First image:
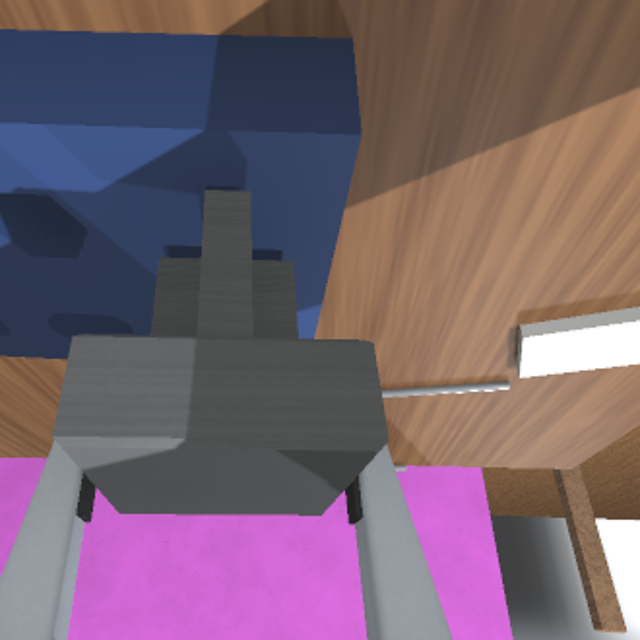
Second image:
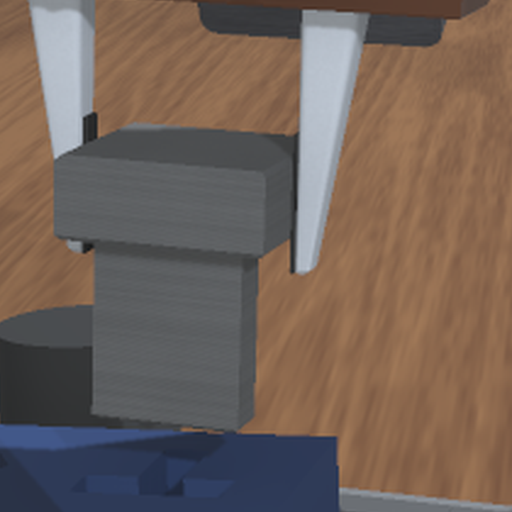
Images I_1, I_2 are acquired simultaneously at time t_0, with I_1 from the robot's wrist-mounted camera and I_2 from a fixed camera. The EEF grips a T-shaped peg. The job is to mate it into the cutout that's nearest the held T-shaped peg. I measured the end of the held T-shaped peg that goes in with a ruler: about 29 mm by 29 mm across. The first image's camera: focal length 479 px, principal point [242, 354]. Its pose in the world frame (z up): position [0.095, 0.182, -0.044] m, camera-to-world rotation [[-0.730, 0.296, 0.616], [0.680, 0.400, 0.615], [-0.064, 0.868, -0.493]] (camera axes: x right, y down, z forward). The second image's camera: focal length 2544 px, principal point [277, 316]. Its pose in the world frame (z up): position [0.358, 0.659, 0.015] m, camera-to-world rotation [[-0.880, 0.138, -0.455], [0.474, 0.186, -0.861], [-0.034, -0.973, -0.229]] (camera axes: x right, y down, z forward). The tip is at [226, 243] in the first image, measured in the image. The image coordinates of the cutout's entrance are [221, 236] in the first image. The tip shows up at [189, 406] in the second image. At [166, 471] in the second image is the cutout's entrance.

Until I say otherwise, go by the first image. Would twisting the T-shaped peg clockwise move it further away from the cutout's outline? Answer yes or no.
Yes
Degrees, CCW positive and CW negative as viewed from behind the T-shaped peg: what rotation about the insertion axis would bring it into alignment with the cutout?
3°
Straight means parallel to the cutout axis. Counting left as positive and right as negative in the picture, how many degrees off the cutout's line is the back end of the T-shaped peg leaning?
-4°
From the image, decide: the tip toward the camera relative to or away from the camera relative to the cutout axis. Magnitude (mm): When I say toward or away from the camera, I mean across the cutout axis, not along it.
toward, 9.3 mm
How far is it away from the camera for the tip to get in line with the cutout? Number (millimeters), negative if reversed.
9.3
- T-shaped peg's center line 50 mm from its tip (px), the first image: [221, 483]
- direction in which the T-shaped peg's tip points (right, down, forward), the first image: [0.00, -0.87, 0.50]
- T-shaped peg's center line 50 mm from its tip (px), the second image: [194, 150]
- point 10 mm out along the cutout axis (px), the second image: [164, 421]
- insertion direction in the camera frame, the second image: [0.03, 0.97, 0.23]
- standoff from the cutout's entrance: 10.5 mm
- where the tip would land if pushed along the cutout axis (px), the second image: [191, 458]
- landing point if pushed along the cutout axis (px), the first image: [230, 207]
